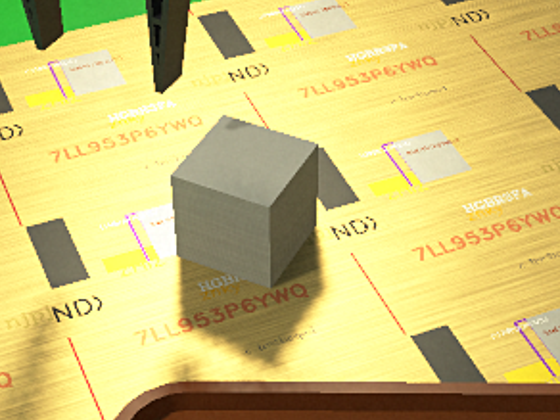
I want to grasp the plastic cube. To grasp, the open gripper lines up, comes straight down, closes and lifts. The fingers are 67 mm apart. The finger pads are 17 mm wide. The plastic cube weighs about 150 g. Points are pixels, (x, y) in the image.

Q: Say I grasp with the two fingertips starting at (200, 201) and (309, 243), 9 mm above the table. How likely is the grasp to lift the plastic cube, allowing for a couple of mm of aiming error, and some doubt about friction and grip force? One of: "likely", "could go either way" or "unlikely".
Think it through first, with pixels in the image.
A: Way in: clear.
The fingers overlap it by 46 mm from their tips.
Width at the pads: 55 mm
Once gripped, the pads press on it head-on.
Weight: about 150 g
Center of mass: (246, 200), 5 mm horizontally from the middle of where it's gripped
The pads can hold that.
Answer: likely
